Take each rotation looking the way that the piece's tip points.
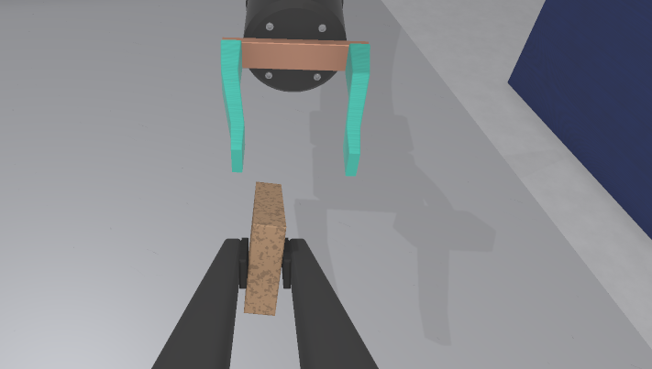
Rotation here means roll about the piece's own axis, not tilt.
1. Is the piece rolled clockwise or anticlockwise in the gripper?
Clockwise
